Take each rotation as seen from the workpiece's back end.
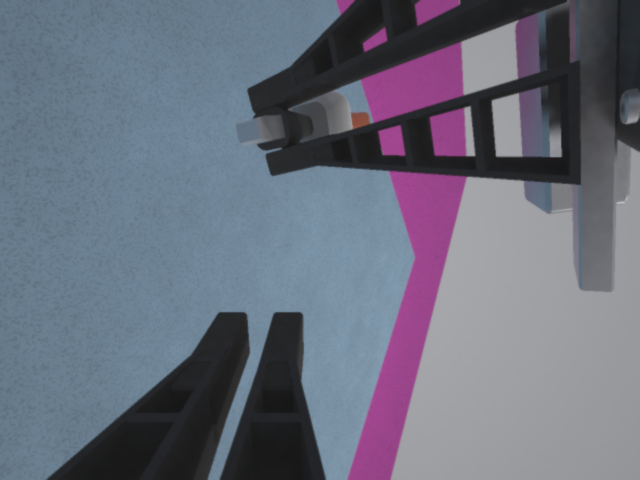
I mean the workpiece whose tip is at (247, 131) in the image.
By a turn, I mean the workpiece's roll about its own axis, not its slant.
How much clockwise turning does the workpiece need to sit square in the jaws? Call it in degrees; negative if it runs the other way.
4
